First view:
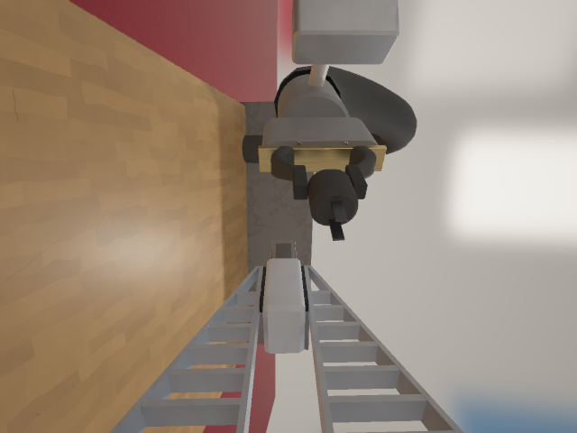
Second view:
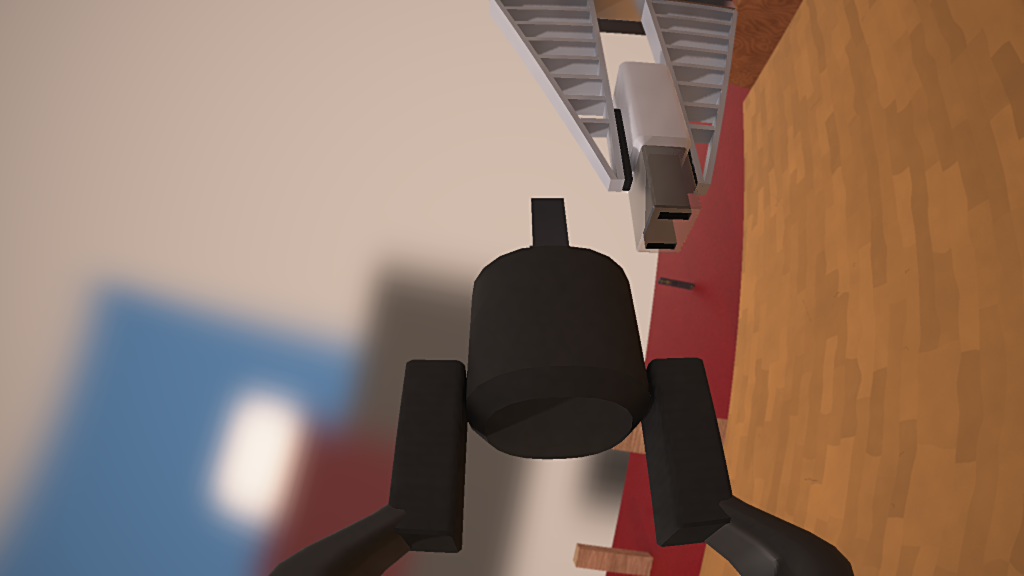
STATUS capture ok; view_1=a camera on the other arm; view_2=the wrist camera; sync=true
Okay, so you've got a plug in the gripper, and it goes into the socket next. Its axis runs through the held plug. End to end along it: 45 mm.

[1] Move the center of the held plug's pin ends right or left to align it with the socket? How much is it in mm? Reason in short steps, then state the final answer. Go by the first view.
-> Tip at [340, 230], socket at [283, 256]
Gap along the axis ≈ 6.3 mm
Pushed straight in, it lands at [342, 236]
Its miss has a component of 61.9 px right
Scale that way ≈ 1.99 px/mm
Offset = 61.9 / 1.99 = 31.1 mm
Final answer: 31.1 mm left

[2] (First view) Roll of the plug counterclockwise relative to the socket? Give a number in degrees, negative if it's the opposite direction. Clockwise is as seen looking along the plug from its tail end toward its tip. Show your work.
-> Across its tip, its midline runs from [334, 230] to [346, 230]
Matched to the socket, that would run from [334, 230] to [346, 230]
So it's rolled about 0°
Final answer: 0

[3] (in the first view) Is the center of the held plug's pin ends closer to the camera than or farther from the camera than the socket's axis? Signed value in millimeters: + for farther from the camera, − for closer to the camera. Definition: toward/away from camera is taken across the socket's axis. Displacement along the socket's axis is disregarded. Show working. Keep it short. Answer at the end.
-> The first view: tip at [340, 230], socket at [283, 256]
The second view: tip at [545, 224], socket at [667, 231]
Let g be the gap along the axis, d the offset away from the first view's camera, and s the offset to the right in the first view
s ≈ 31.1 mm
In the first view it looks 12.8 mm out along the axis: 0.52 g - 0.84 d + 0.18 s = 12.8
In the second view it looks -5.7 mm out along the axis: 0.84 g + 0.45 d - 0.29 s = -5.7
Solving: g = 6.4 mm, d = -4.6 mm
Final answer: -4.6

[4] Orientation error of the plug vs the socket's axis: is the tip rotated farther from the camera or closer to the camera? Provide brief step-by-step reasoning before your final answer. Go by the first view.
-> Tip at [340, 230]
30 mm back along its center line: [331, 198]
If it were straight, that would be at [331, 209]
The difference has a component of 11.0 px closer to the camera
At about 1.52 px/mm, that's 11.0 / 1.52 = 7.2 mm
Its tail end leans asin(7.2 / 30) = 14° that way, so its tip points farther from the camera
Final answer: farther
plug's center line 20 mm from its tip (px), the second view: [550, 299]
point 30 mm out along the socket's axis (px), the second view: [686, 352]
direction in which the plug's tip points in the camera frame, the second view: [0.00, -0.75, 0.67]
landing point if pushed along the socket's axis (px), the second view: [544, 199]

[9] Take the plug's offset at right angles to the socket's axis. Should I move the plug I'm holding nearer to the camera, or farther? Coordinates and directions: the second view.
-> I should move it farther.

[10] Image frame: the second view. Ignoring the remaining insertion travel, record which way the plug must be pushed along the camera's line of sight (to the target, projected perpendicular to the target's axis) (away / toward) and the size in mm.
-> Away, 17.5 mm
